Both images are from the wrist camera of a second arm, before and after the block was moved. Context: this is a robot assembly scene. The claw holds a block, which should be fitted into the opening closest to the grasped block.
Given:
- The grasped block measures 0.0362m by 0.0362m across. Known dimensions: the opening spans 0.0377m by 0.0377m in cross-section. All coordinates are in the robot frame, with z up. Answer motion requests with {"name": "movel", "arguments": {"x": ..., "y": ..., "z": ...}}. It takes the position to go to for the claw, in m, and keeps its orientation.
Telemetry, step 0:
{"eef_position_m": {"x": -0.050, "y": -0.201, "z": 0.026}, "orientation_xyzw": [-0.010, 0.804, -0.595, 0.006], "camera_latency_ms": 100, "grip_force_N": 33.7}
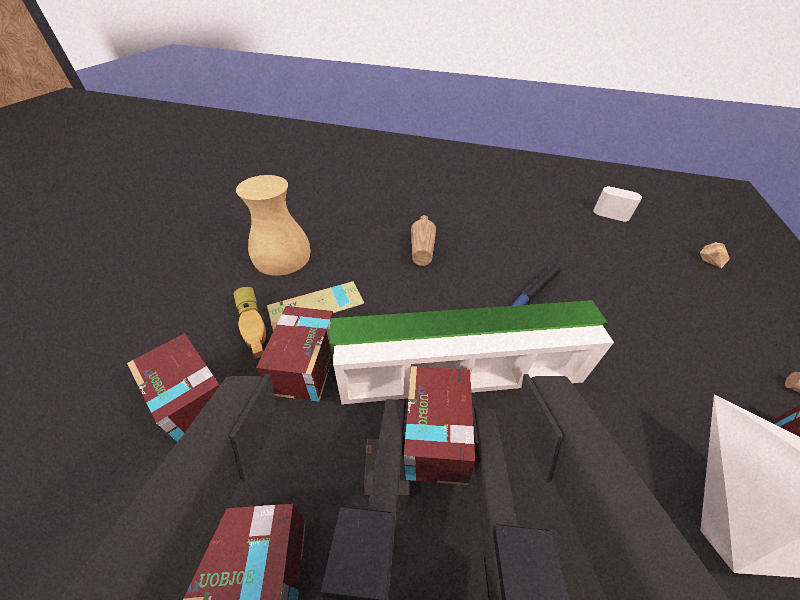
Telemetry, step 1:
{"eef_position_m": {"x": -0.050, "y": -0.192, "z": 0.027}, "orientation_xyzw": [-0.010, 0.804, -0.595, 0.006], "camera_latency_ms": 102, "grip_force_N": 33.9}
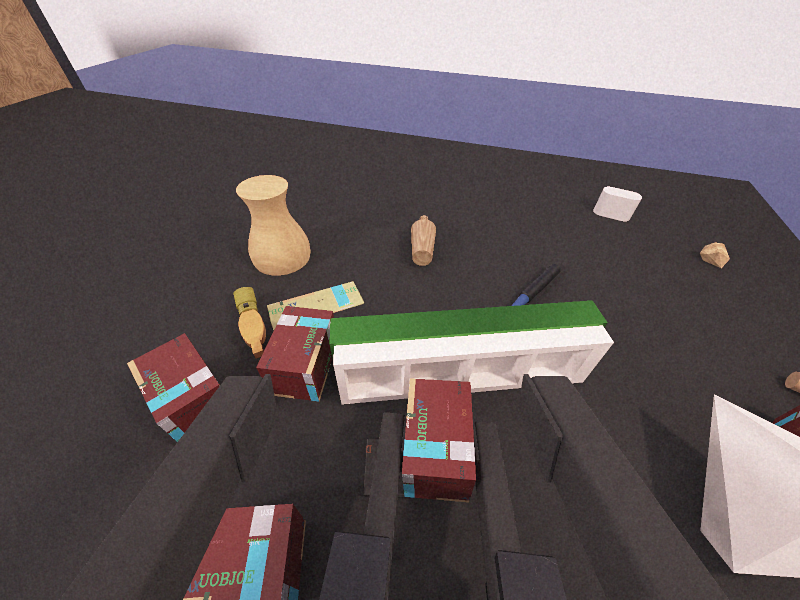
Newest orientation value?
[-0.010, 0.804, -0.595, 0.006]

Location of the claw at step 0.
{"x": -0.050, "y": -0.201, "z": 0.026}

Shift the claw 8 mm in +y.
{"name": "movel", "arguments": {"x": -0.050, "y": -0.184, "z": 0.027}}
